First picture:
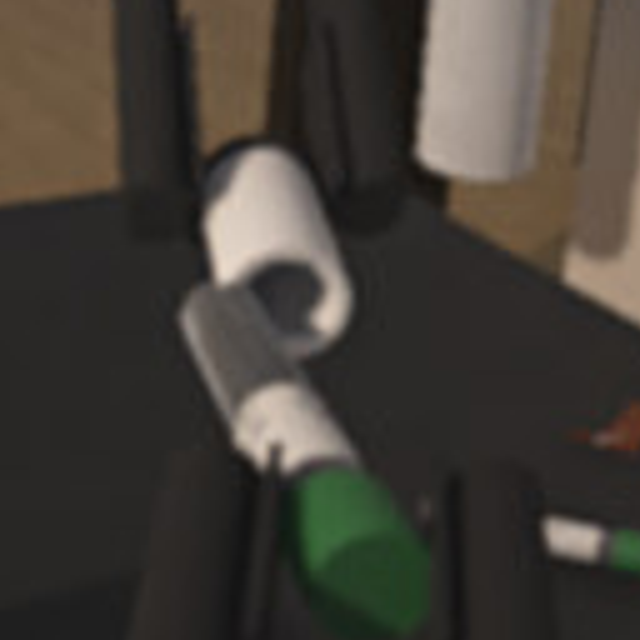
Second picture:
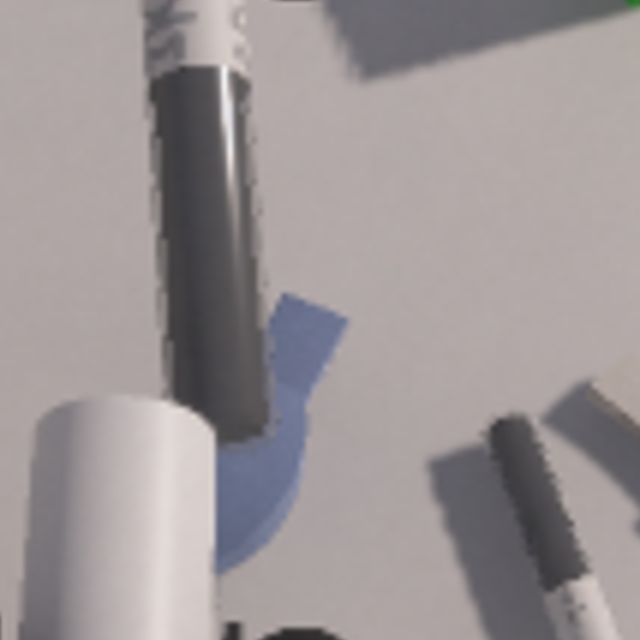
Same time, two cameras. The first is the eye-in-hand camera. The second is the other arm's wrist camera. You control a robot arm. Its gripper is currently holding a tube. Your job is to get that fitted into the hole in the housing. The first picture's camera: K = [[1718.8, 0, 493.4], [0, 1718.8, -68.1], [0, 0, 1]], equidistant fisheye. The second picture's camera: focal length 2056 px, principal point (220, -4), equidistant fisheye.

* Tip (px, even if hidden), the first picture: (220, 313)
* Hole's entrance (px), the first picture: (287, 304)
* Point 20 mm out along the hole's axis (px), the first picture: (309, 382)
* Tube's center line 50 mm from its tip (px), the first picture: (315, 486)
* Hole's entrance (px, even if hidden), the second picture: (124, 438)
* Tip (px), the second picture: (222, 438)
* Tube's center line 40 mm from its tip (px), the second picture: (195, 48)
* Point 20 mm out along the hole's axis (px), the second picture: (134, 246)
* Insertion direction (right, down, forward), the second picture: [-0.02, 0.77, -0.64]
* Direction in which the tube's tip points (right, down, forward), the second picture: [0.07, 0.84, -0.53]
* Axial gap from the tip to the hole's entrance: 0.08 cm
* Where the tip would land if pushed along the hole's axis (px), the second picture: (222, 447)
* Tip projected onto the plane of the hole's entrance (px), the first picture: (219, 310)
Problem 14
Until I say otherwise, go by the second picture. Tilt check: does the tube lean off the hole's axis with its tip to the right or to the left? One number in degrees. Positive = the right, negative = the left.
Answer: 5
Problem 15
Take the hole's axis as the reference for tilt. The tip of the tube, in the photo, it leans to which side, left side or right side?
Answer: right
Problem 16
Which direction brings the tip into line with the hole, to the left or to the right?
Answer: Left
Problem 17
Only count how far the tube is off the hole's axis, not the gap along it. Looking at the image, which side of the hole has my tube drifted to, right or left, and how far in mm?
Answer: Right, 8.6 mm
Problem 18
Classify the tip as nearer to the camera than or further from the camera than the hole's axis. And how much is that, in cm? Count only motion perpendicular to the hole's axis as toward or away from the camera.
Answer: Further, 0.09 cm
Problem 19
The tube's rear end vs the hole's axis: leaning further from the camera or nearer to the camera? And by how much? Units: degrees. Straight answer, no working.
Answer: Nearer, 7 degrees
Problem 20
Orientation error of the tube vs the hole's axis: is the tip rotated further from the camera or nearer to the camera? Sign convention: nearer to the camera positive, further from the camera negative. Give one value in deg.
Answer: -7
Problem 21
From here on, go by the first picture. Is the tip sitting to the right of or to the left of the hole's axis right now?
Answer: Left
